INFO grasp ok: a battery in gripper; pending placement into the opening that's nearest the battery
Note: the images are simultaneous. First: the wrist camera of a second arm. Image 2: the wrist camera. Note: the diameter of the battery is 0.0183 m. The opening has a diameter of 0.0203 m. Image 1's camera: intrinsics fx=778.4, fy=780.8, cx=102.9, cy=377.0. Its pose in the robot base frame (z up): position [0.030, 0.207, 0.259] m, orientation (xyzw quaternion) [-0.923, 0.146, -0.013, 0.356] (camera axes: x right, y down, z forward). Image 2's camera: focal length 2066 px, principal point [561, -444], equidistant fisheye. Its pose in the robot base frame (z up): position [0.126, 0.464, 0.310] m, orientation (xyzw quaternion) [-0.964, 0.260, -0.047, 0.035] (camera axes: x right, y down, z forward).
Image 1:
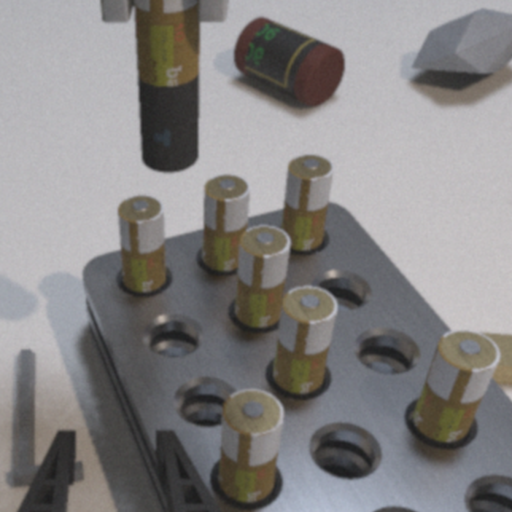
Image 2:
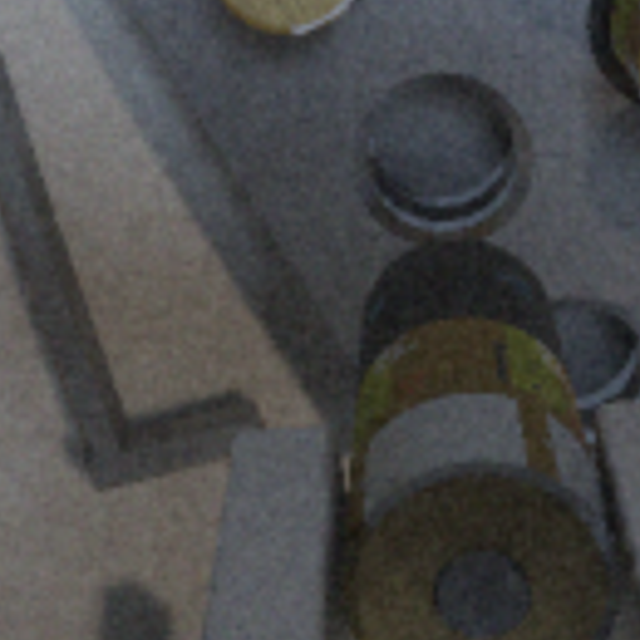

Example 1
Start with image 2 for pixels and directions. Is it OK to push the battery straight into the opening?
Yes. It's lined up and straight, so guide it straight in.
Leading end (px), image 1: [169, 157]
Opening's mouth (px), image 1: [173, 335]
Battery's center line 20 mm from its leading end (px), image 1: [168, 99]
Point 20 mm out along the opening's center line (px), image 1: [172, 298]
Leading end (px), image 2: [457, 328]
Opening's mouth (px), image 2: [442, 161]
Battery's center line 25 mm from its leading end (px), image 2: [464, 407]
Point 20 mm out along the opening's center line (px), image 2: [445, 192]
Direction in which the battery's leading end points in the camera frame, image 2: [-0.07, 0.10, 0.99]
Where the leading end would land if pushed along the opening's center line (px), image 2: [443, 161]
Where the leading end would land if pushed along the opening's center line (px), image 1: [173, 335]
